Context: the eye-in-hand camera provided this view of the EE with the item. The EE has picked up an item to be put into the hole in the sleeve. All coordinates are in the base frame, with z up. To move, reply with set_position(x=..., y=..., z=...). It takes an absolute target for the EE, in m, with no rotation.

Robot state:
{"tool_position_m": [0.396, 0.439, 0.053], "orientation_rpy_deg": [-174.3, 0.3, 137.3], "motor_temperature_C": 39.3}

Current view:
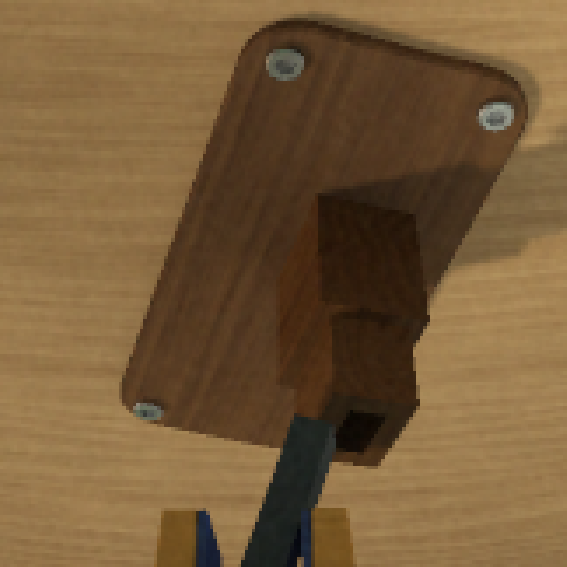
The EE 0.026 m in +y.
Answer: set_position(x=0.396, y=0.465, z=0.053)

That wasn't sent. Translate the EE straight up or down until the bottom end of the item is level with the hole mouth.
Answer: set_position(x=0.396, y=0.439, z=0.050)
